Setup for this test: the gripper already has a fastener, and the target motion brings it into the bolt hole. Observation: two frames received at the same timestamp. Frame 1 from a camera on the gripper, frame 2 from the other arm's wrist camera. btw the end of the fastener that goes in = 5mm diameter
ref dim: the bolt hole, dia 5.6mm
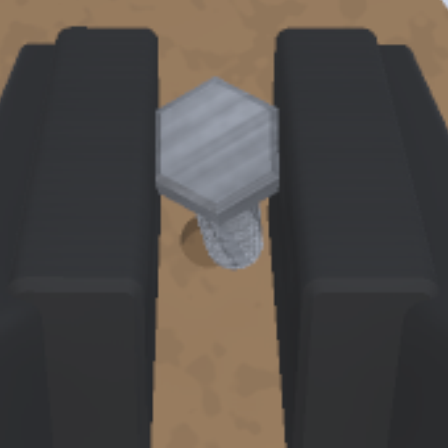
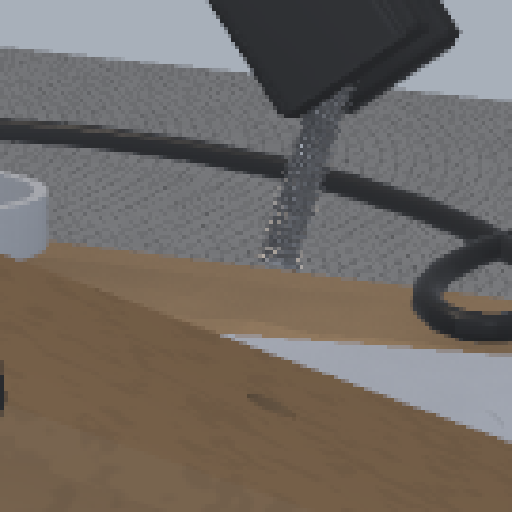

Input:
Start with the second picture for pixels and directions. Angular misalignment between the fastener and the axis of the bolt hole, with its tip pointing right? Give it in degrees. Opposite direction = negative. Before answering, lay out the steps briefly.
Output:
Tip at x=276, y=264
10 mm back along its center line: x=306, y=169
If it were straight, that would be at x=316, y=173
The difference has a component of 11.4 px left
At about 10.03 px/mm, that's 11.4 / 10.03 = 1.1 mm
Its rear end leans asin(1.1 / 10) = 6° that way, so its tip points right
Answer: 6
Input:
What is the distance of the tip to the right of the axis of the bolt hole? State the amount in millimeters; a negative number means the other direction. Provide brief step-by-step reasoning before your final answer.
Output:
Tip at x=276, y=264, bolt hole at x=272, y=405
Gap along the axis ≈ 13.6 mm
Pushed straight in, it lands at x=222, y=386
Its miss has a component of 53.0 px left
Scale that way ≈ 9.92 px/mm
Offset = 53.0 / 9.92 = 5.3 mm
Answer: -5.3
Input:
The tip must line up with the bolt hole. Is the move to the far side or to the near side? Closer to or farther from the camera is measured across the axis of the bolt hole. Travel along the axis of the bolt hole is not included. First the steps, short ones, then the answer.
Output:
The second picture: tip at x=276, y=264, bolt hole at x=272, y=405
The first picture: tip at x=234, y=242, bolt hole at x=209, y=240
Let g be the gap along the axis, d the offset away from the second picture's camera, and s the offset to the right in the second picture
s ≈ -5.3 mm
In the second picture it looks 13.1 mm out along the axis: 0.98 g + 0.2 d = 13.1
In the first picture it looks 2.1 mm across the axis (right is positive): -0.97 d - 0.26 s = 2.1
Solving: g = 13.5 mm, d = -0.7 mm
Answer: far side
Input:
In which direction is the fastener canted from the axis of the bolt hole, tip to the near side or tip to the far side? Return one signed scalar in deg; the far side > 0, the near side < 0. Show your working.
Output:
If it were straight, the fastener would be seen about 81° from end-on
It's seen about 87° from end-on
Its rear end leans 87 - 81 = 6° to the far side, so its tip points to the near side
Answer: -6
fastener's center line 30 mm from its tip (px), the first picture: x=215, y=143
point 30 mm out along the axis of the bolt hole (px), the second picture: x=392, y=136
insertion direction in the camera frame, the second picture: [-0.41, 0.91, 0.10]
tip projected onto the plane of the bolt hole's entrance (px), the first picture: x=230, y=289
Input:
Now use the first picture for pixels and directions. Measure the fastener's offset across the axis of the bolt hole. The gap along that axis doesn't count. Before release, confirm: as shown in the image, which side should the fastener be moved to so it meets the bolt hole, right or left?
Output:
Left
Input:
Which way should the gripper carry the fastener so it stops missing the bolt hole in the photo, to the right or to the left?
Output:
It should carry it to the left.
